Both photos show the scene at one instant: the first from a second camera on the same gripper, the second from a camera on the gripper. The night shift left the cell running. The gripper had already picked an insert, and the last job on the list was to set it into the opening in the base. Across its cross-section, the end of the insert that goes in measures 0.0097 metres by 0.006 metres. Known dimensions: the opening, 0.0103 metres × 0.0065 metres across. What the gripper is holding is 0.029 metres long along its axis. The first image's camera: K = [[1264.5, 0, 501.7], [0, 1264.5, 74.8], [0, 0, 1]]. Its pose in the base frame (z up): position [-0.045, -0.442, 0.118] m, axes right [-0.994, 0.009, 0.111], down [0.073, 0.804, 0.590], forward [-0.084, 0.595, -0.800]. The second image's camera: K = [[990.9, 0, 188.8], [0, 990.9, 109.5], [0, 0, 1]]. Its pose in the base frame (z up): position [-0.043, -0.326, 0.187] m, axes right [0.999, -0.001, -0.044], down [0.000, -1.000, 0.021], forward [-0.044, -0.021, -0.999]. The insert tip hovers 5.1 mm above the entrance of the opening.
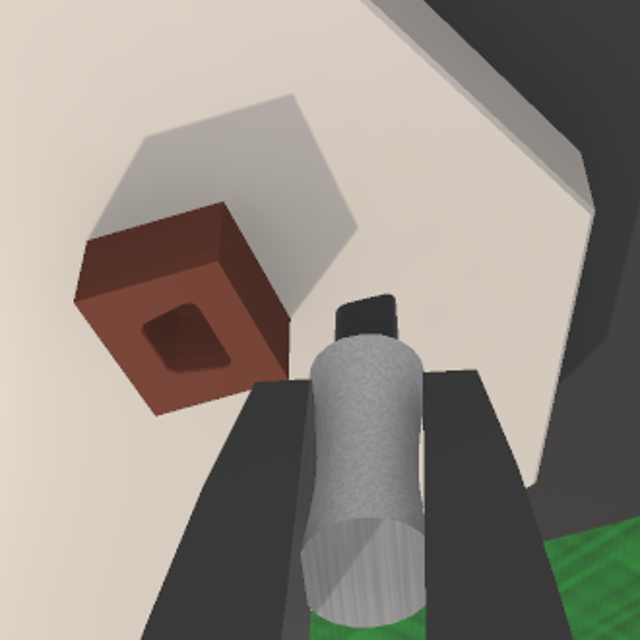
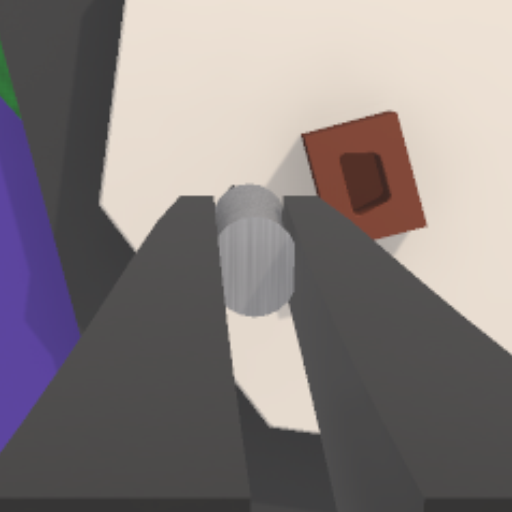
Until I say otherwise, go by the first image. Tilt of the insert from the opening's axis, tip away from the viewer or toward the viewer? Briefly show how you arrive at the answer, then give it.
If it were straight, the insert would be seen about 48° from end-on
It's seen about 42° from end-on
Its rear end leans 48 - 42 = 6° toward the viewer, so its tip points away from the viewer
Final answer: Away

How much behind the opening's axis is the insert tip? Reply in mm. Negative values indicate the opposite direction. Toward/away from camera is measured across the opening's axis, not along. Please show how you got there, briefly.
Tip at (368, 330), opening at (185, 342)
Gap along the axis ≈ 5.1 mm
Pushed straight in, it lands at (366, 293)
Its miss has a component of 51.2 px toward the viewer
Scale that way ≈ 6.7 px/mm
Offset = 51.2 / 6.7 = 7.6 mm
Final answer: -7.6

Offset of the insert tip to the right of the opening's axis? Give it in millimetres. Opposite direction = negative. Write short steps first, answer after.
Tip at (368, 330), opening at (185, 342)
Gap along the axis ≈ 5.1 mm
Pushed straight in, it lands at (366, 293)
Its miss has a component of 179.5 px to the right
Scale that way ≈ 9.77 px/mm
Offset = 179.5 / 9.77 = 18.4 mm
Final answer: +18.4

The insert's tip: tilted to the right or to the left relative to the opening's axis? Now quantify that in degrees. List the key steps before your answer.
Tip at (368, 330)
20 mm back along its center line: (367, 487)
If it were straight, that would be at (374, 502)
The difference has a component of 7.9 px to the left
At about 11.52 px/mm, that's 7.9 / 11.52 = 0.7 mm
Its rear end leans asin(0.7 / 20) = 2° that way, so its tip points to the right
Final answer: Right, 2°

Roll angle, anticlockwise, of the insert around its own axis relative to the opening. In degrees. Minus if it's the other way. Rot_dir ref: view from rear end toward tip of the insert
-15

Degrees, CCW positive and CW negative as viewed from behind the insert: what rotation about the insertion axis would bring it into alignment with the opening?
15°
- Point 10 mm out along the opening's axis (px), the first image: (175, 419)
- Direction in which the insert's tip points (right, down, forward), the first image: [-0.09, -0.50, 0.86]
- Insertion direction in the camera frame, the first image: [-0.11, -0.59, 0.80]
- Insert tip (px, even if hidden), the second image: (247, 215)
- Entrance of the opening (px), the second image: (365, 181)
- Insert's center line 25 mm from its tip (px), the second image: (253, 258)
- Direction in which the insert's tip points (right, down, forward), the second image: [0.02, -0.13, 0.99]
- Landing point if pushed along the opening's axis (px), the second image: (246, 211)

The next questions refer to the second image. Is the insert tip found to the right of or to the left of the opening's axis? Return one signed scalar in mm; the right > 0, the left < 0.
-19.3
